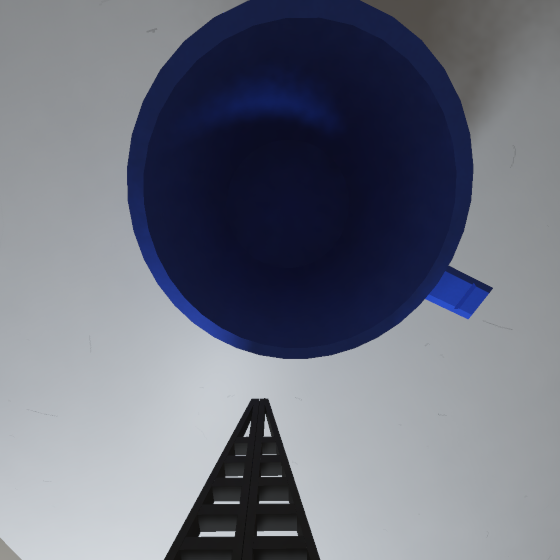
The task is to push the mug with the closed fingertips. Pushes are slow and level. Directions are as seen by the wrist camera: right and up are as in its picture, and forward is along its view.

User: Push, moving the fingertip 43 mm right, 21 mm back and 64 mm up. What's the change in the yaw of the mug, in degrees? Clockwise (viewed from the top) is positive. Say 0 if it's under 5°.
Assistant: -29
